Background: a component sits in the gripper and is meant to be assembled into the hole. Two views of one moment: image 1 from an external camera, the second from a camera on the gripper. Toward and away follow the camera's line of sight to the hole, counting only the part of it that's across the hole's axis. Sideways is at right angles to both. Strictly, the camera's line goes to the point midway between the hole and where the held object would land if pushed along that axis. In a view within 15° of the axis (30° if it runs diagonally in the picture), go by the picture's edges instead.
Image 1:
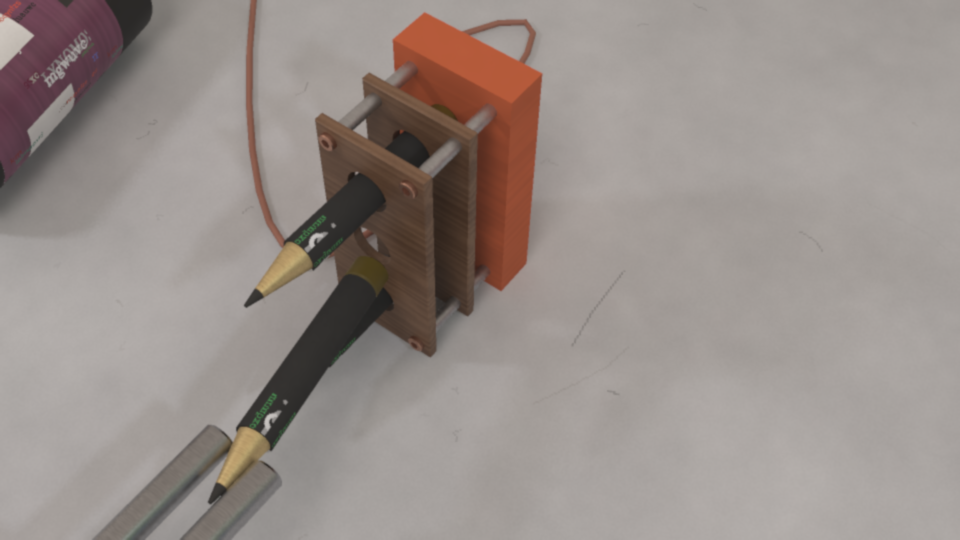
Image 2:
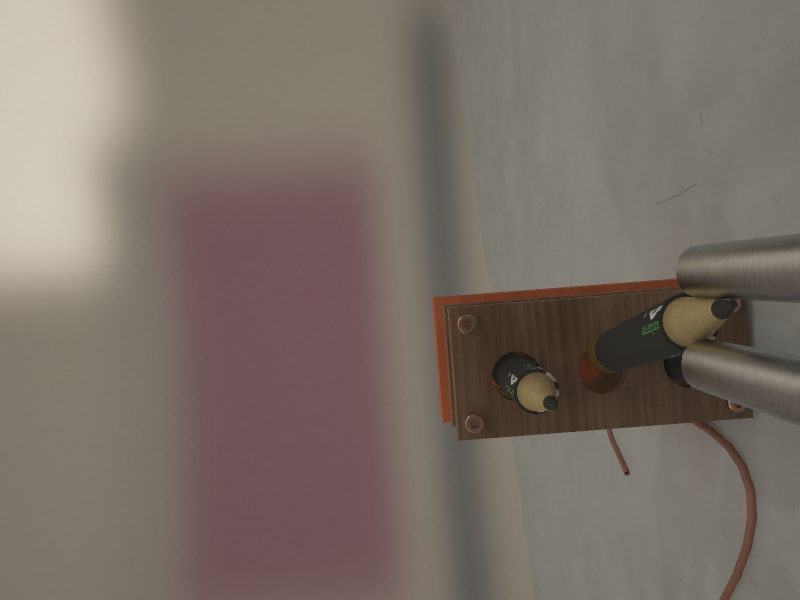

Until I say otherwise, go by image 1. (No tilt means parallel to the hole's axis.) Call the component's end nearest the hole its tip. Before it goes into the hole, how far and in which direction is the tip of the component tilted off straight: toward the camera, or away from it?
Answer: 8° away from the camera
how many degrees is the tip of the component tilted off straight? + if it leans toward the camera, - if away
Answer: -8°
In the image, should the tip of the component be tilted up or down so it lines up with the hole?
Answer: down
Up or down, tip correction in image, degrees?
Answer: Down 9°
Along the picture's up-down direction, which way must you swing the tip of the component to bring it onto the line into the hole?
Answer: Downward
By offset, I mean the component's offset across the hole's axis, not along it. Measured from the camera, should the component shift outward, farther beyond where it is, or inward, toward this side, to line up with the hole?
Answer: Outward
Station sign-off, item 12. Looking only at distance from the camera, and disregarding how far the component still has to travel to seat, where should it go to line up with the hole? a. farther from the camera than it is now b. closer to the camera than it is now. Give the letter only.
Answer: a
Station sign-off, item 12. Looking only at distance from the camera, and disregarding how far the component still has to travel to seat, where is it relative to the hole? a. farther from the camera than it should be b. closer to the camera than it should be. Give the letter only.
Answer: b
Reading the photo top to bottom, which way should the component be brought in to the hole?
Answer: Toward the top
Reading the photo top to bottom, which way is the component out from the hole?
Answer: Toward the bottom
